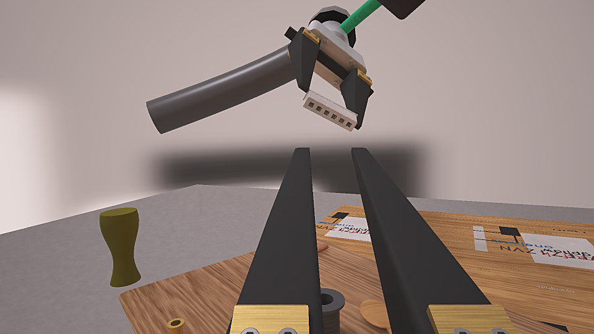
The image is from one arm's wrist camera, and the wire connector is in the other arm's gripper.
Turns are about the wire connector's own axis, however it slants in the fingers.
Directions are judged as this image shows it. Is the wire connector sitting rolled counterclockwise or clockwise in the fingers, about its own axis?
counterclockwise
